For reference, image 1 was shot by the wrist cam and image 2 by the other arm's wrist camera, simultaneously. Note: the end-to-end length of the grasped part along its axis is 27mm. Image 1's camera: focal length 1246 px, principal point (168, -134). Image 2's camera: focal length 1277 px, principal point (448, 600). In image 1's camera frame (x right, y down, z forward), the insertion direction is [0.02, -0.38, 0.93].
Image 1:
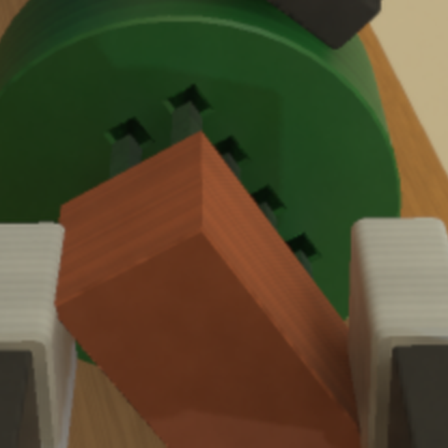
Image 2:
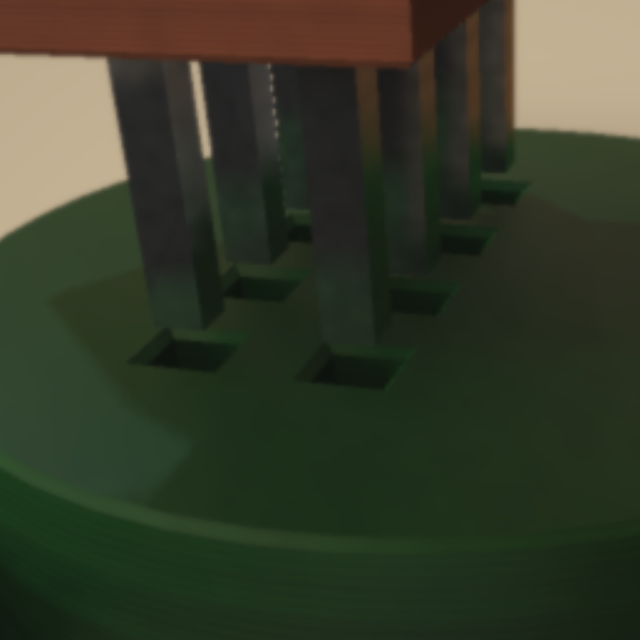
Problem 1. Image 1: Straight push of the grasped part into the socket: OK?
Yes. It's lined up and straight, so guide it straight in.

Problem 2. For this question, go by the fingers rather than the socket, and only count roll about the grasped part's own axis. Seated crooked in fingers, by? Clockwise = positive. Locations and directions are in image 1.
-31°
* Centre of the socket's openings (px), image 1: (215, 196)
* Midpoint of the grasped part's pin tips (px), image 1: (213, 205)
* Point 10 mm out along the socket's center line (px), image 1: (216, 253)
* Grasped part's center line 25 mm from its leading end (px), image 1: (219, 368)
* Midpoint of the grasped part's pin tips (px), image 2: (359, 232)
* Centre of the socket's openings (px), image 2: (357, 259)
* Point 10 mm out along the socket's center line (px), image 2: (343, 58)
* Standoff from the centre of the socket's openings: 0.1 cm
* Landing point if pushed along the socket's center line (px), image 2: (361, 260)
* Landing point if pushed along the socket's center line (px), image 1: (213, 197)
